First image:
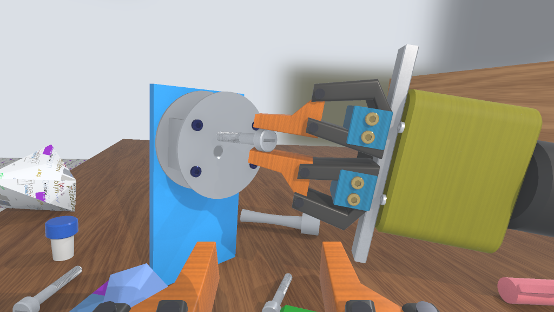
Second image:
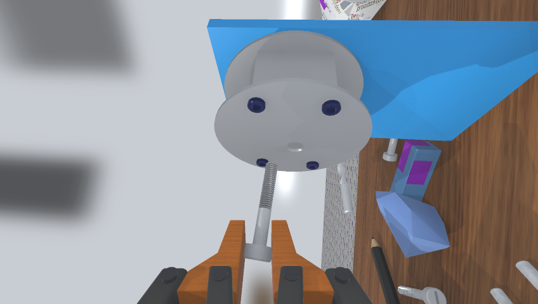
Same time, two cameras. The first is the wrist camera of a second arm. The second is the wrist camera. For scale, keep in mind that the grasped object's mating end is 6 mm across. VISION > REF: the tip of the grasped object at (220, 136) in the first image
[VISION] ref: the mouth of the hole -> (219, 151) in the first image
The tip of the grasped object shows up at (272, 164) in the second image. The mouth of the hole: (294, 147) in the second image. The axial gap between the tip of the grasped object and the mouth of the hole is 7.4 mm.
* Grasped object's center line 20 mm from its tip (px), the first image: (240, 138)
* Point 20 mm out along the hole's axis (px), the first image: (239, 157)
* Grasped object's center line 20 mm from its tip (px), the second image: (265, 204)
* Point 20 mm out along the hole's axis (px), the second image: (294, 186)
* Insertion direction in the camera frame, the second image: [0.08, -0.87, 0.49]
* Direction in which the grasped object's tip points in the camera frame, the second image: [0.16, -0.88, 0.44]
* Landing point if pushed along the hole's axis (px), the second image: (272, 151)
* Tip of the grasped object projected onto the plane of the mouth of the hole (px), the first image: (212, 134)

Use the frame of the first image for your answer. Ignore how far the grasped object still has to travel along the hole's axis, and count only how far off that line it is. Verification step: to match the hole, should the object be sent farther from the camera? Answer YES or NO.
YES

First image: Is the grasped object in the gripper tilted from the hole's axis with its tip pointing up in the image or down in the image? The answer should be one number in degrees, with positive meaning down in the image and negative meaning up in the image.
4

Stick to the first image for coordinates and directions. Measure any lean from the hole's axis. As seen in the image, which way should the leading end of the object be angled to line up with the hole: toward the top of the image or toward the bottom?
top

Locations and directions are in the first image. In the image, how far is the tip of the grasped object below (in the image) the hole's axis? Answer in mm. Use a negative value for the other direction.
-9

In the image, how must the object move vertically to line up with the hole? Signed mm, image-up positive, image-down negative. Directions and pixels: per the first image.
-9 mm

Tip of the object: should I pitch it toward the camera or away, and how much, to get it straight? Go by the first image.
Toward, 4°

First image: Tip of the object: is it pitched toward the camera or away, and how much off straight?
Away, 4°

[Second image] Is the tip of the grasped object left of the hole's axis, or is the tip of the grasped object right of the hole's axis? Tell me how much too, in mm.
Left, 11 mm

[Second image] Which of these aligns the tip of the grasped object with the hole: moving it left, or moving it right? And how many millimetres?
Right, 11 mm

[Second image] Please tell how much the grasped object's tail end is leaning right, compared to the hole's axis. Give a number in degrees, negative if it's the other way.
-4

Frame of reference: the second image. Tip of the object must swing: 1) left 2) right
1
